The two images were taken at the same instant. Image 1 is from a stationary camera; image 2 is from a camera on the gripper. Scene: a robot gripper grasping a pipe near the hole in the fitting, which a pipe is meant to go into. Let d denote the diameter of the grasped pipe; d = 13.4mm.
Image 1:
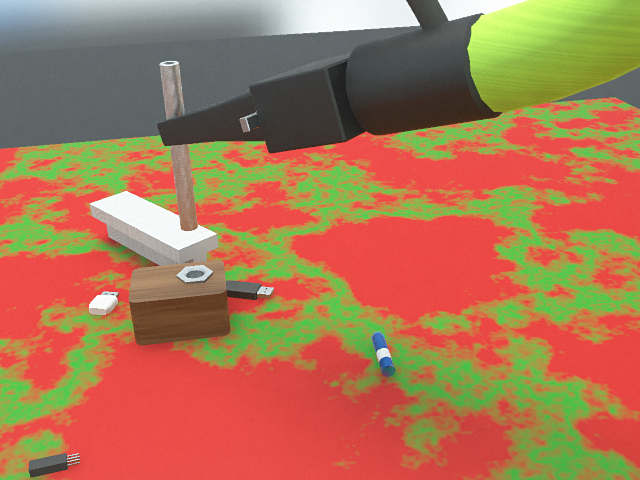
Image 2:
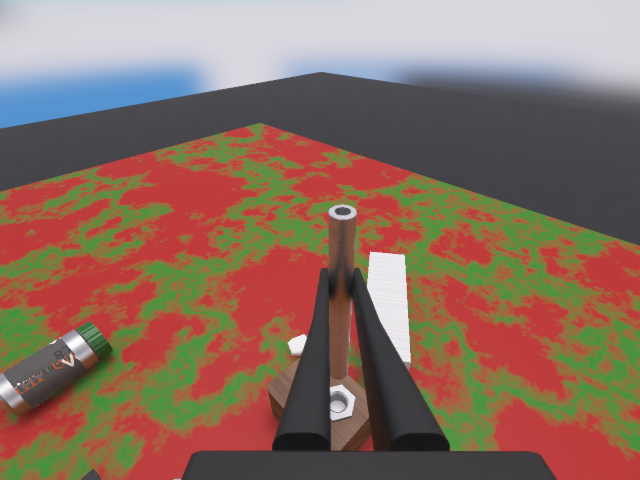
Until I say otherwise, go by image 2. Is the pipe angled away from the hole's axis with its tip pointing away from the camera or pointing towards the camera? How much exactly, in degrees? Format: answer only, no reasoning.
towards, 0.2°
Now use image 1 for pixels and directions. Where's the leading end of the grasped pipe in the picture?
(189, 227)
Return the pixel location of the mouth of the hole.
(194, 273)
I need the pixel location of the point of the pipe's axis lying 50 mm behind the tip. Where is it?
(181, 167)
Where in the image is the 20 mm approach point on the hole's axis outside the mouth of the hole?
(192, 251)
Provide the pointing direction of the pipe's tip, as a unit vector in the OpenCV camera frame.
[0.03, 0.89, 0.45]
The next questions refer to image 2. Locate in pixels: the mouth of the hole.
(337, 401)
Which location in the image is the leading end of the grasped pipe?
(338, 370)
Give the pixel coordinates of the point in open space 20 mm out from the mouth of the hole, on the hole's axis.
(337, 387)
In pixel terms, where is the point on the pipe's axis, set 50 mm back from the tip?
(339, 322)
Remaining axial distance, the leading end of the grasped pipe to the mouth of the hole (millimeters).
40.7 mm
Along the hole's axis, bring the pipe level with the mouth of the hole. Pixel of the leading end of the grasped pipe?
(337, 401)
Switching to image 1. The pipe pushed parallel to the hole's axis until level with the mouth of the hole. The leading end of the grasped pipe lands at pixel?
(194, 273)
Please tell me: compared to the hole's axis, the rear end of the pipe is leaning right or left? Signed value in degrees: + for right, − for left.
-0.1
